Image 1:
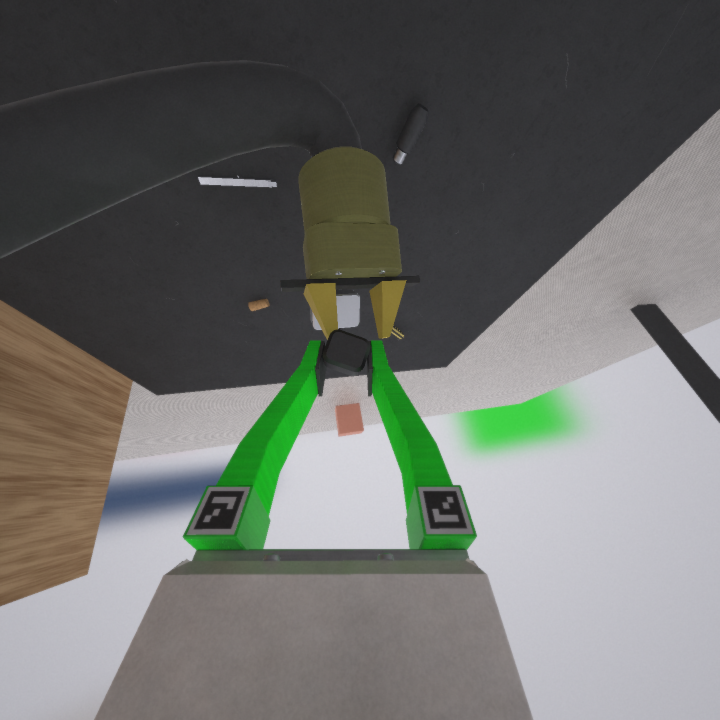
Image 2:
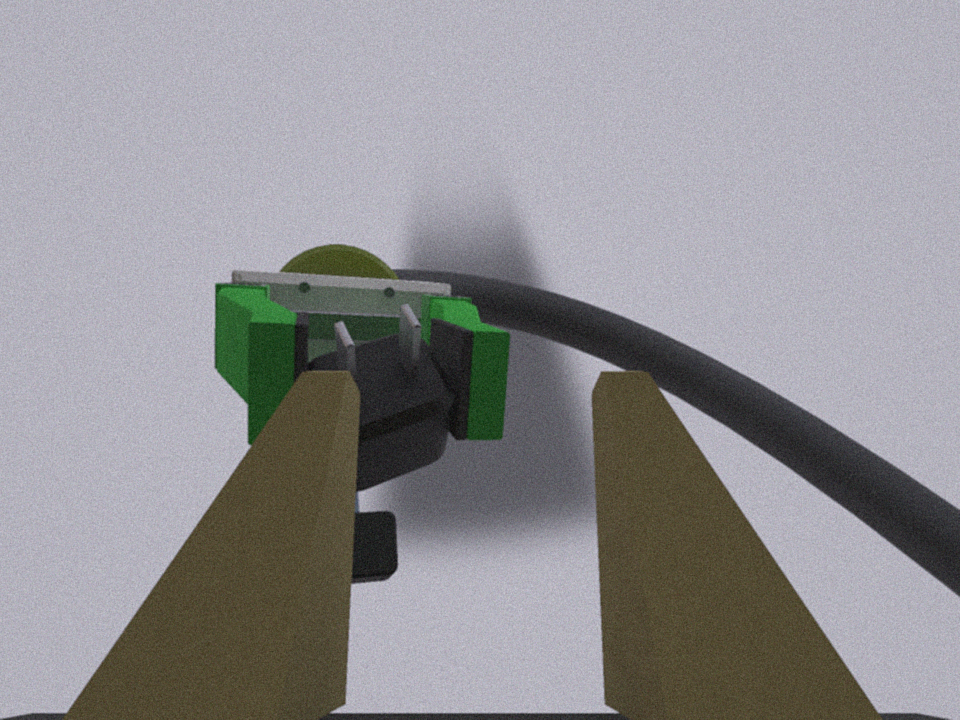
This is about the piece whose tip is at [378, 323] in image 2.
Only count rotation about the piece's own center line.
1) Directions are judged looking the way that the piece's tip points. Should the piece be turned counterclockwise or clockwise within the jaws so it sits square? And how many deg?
18° counterclockwise
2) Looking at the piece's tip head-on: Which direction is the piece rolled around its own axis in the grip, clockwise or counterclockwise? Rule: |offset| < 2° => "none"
Counterclockwise
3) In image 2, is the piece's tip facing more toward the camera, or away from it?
Toward
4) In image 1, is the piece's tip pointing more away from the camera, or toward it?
Away
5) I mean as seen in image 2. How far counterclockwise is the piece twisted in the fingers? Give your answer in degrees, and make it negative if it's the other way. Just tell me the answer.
18
